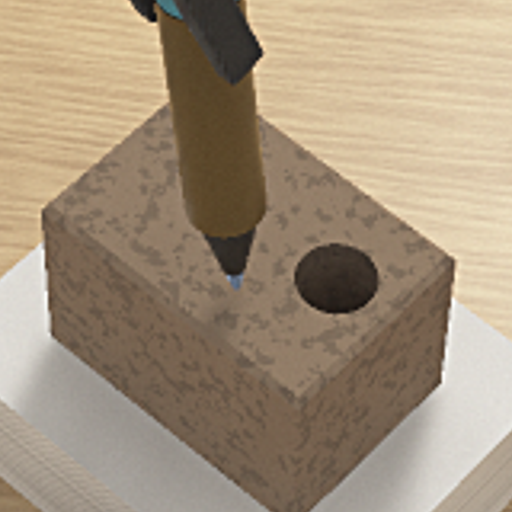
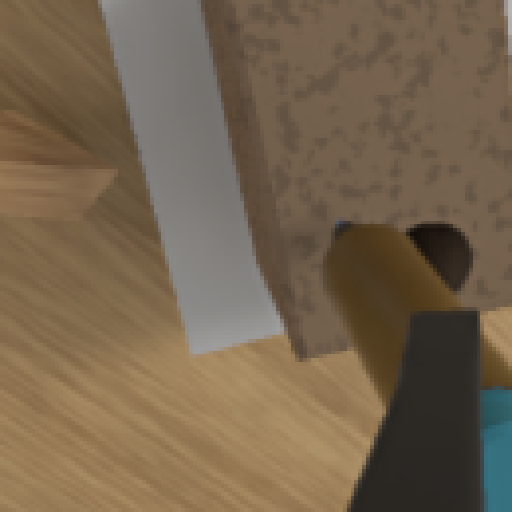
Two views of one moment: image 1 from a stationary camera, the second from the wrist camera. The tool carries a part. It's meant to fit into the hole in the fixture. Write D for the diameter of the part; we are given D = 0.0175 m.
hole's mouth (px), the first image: (336, 278)
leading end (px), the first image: (236, 286)
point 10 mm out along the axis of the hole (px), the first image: (338, 253)
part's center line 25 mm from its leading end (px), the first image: (227, 217)
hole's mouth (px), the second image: (429, 263)
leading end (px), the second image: (339, 223)
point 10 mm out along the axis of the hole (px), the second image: (444, 283)
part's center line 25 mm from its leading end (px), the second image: (365, 263)
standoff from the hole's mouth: 1.4 mm
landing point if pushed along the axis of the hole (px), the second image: (337, 220)
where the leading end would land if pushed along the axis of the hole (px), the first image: (236, 290)
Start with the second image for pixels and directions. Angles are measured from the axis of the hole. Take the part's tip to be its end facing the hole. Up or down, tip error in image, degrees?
Down 5°
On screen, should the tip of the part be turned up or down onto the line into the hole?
up
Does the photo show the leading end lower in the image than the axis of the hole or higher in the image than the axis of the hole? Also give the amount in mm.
12.1 mm higher
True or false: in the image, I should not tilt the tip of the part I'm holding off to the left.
False
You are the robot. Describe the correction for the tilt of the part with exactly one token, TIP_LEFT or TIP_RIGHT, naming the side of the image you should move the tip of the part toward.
TIP_LEFT
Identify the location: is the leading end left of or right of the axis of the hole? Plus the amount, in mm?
18.7 mm left
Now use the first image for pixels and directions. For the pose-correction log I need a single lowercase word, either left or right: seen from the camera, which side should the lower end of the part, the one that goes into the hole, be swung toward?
left
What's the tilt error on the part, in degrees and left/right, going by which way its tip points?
5° right
